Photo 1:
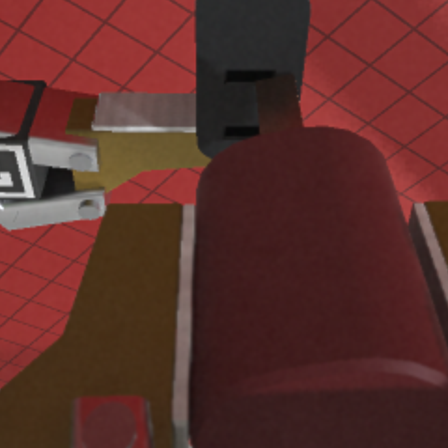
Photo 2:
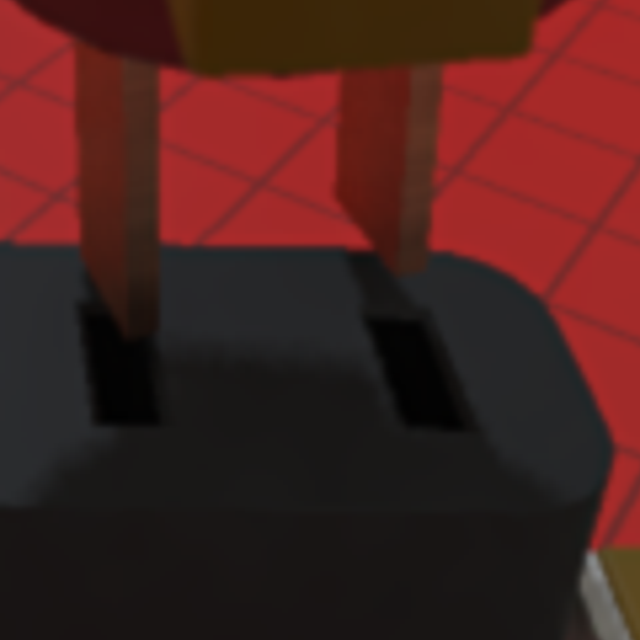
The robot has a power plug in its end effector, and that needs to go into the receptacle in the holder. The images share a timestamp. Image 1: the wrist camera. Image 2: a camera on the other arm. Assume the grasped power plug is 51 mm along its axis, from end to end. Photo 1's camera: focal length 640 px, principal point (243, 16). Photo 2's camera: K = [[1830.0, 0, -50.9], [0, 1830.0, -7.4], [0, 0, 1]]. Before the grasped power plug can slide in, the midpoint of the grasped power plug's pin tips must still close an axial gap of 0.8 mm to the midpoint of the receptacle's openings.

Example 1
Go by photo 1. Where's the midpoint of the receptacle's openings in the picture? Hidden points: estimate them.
(248, 106)

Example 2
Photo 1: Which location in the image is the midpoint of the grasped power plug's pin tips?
(282, 109)

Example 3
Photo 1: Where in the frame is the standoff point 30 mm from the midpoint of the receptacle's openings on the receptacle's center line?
(260, 271)

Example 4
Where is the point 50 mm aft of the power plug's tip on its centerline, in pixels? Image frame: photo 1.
(328, 433)

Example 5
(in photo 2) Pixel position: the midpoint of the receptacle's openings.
(269, 363)

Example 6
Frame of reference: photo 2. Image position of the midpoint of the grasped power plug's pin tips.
(250, 268)

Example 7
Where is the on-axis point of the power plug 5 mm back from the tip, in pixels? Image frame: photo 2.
(253, 178)

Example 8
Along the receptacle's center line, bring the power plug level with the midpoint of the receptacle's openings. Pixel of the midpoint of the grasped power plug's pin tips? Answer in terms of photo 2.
(248, 283)

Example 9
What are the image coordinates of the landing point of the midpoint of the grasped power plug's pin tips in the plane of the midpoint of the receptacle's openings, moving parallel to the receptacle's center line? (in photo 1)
(281, 106)

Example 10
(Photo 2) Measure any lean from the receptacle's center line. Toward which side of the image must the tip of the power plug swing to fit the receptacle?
Left

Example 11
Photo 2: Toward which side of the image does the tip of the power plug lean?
Right

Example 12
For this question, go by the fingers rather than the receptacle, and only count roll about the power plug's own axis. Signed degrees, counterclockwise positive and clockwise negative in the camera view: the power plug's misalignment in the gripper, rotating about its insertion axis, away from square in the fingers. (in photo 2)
14°

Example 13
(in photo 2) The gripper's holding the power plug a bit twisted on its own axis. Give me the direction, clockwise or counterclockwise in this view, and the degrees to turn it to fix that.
Clockwise, 14°

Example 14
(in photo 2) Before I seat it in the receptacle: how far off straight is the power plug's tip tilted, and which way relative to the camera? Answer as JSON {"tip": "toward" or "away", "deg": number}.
{"tip": "away", "deg": 2}

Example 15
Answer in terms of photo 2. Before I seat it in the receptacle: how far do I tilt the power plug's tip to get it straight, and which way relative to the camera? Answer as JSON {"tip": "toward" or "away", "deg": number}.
{"tip": "toward", "deg": 2}

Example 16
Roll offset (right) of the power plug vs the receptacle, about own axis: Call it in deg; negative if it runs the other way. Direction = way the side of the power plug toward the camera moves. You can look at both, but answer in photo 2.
+14

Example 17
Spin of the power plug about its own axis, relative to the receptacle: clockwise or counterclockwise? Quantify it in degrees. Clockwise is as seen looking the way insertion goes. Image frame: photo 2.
Counterclockwise, 14°

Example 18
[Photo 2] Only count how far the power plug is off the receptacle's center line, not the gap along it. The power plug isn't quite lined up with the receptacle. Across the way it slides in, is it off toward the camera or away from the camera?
away

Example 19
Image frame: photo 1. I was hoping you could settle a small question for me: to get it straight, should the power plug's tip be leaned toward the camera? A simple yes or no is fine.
Yes
